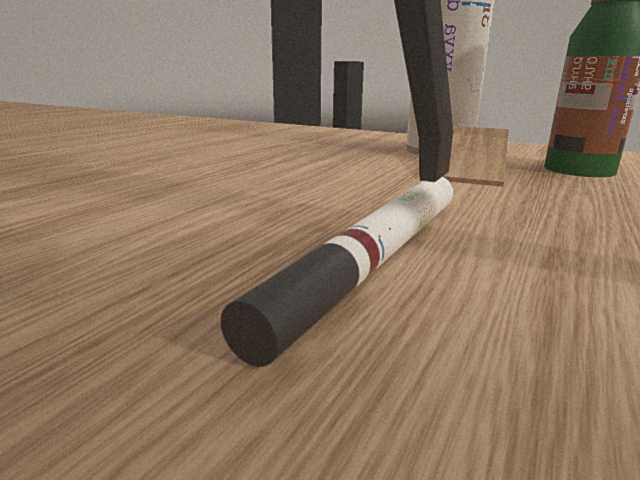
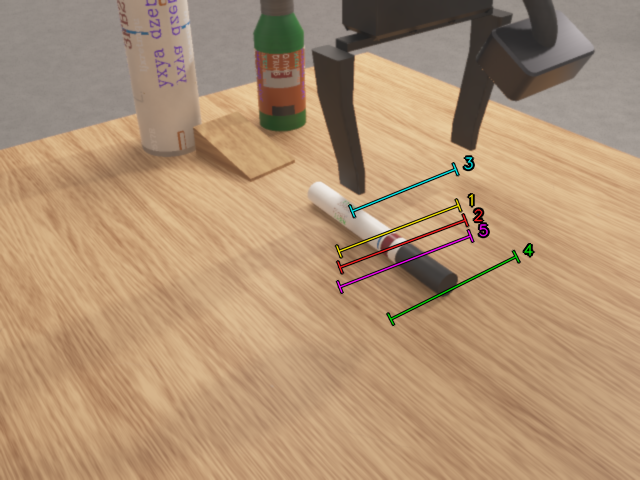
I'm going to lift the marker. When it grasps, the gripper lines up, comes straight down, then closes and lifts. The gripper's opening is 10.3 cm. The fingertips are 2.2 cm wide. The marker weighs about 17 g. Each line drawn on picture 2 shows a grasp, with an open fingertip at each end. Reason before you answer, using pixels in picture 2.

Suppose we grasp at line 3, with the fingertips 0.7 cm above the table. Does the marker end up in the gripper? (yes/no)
Open fingertips: (352, 211) and (455, 169)
Way in: a finger hits the marker at (343, 201).
Answer: no
